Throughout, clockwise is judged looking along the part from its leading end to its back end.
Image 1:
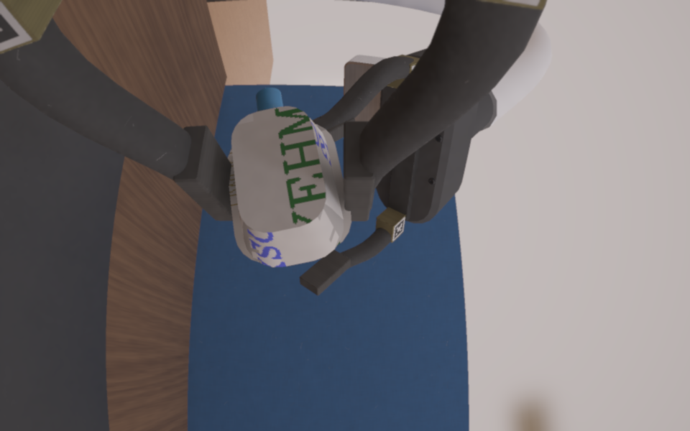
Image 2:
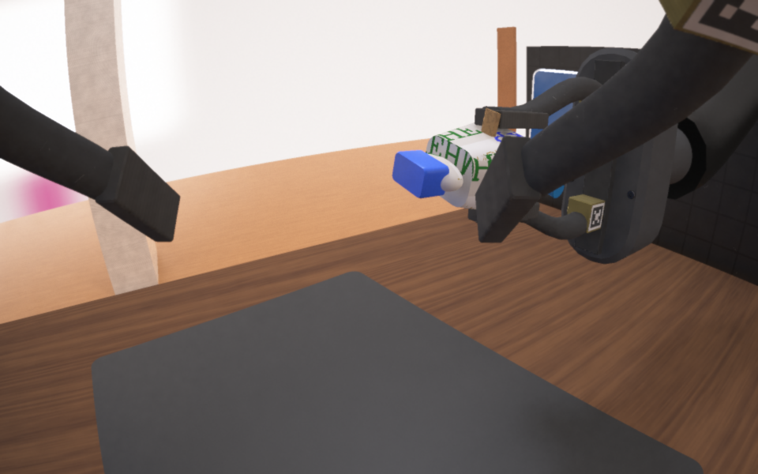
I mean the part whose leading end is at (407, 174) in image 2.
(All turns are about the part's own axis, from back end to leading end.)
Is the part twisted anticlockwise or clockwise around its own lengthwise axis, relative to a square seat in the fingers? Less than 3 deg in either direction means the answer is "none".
clockwise
